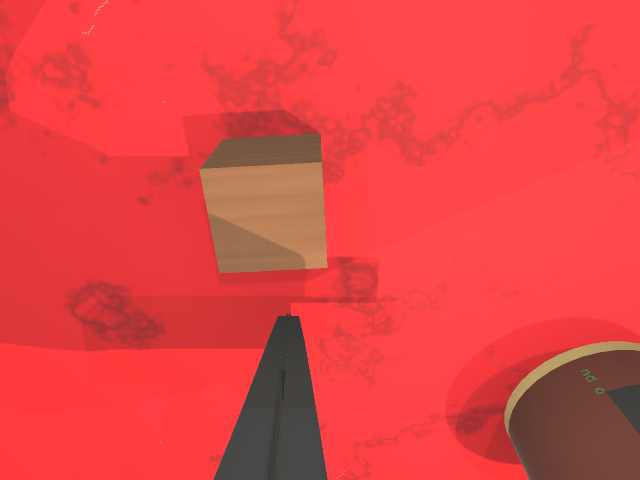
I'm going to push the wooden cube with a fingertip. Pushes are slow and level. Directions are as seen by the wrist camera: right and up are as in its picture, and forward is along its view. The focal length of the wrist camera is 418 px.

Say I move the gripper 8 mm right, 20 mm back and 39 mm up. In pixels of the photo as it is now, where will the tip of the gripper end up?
(311, 221)

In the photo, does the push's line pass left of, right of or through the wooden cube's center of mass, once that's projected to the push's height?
Right of it

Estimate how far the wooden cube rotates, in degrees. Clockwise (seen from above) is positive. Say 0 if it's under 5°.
-17
